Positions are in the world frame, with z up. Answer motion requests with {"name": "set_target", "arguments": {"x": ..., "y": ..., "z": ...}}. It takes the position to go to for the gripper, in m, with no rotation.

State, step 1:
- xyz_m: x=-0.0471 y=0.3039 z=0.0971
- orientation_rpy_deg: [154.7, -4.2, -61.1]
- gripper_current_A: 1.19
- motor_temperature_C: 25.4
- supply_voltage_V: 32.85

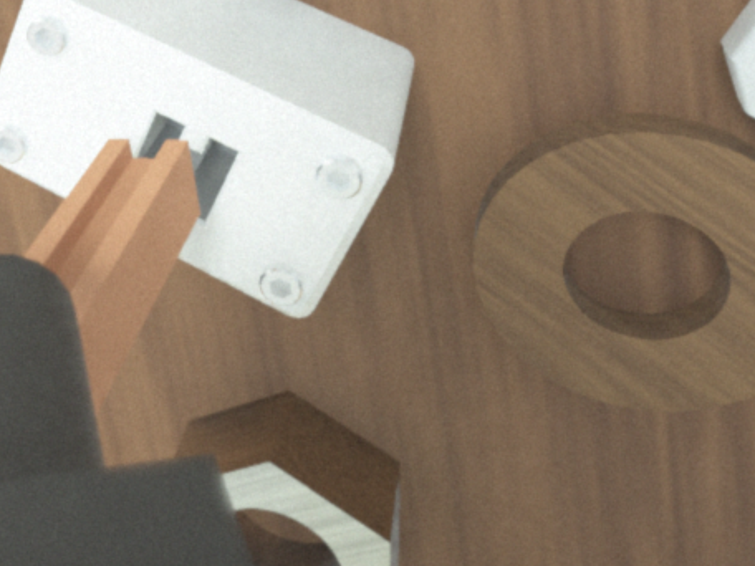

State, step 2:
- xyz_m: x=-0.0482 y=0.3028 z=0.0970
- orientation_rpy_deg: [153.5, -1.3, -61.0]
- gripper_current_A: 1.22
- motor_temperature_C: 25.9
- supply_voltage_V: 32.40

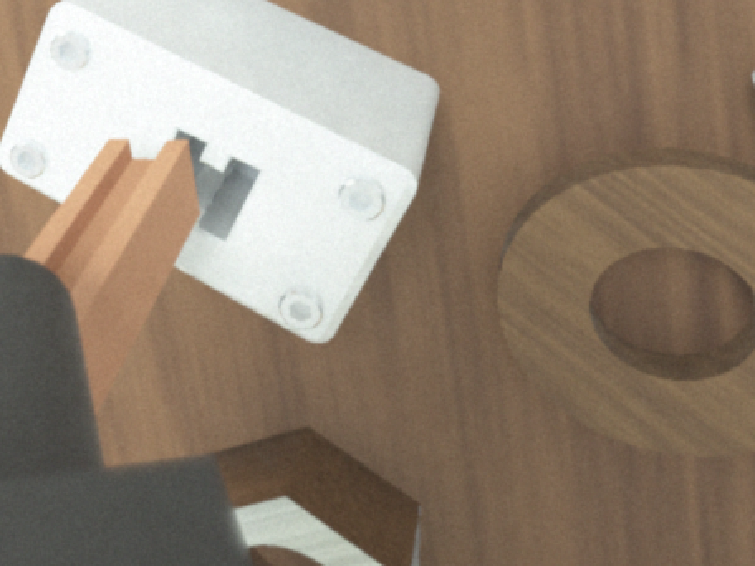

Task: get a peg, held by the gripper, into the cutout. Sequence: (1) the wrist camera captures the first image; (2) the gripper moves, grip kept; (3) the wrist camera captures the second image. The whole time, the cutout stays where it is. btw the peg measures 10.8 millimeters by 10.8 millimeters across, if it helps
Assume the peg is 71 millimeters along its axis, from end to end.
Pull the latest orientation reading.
[153.5, -1.3, -61.0]
